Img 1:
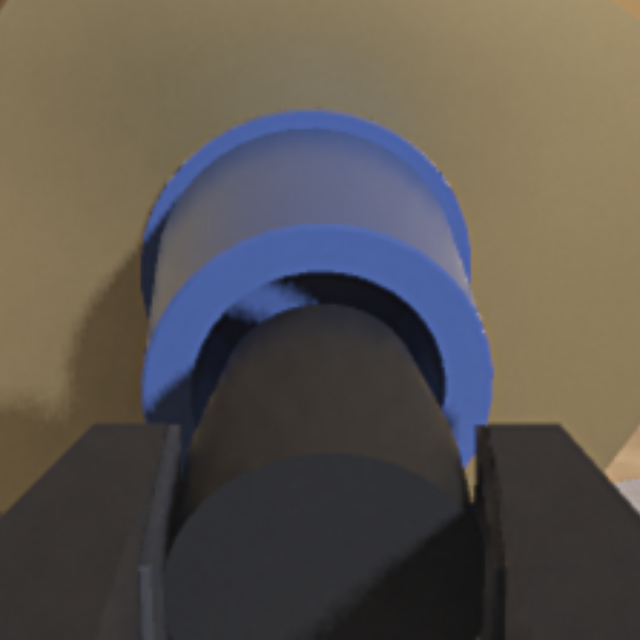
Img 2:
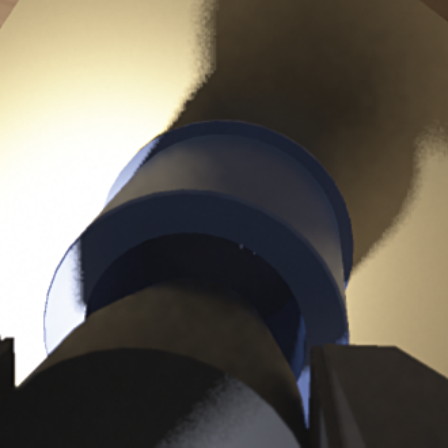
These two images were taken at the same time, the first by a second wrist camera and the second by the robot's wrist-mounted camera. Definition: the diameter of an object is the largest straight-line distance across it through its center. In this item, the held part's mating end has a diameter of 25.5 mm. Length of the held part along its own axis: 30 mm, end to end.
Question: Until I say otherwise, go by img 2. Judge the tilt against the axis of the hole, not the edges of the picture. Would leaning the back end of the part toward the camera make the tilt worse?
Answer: Yes
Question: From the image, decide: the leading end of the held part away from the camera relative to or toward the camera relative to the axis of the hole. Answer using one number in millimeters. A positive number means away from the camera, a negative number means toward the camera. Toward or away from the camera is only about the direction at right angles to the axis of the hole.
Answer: +1.4
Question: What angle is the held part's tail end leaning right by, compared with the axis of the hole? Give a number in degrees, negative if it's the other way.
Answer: 0
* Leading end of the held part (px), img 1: (320, 390)
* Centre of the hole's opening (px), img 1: (318, 391)
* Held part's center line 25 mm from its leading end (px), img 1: (325, 555)
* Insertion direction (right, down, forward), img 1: [-0.07, -0.21, 0.98]
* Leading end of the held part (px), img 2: (189, 362)
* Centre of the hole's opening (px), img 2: (193, 340)
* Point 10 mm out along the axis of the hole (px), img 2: (178, 386)
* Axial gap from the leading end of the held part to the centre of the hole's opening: 2.5 mm
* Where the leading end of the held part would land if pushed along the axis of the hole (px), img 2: (192, 351)
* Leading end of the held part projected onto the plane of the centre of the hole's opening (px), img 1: (318, 378)
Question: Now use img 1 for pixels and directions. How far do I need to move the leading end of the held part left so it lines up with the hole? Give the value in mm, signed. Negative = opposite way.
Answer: +0.1
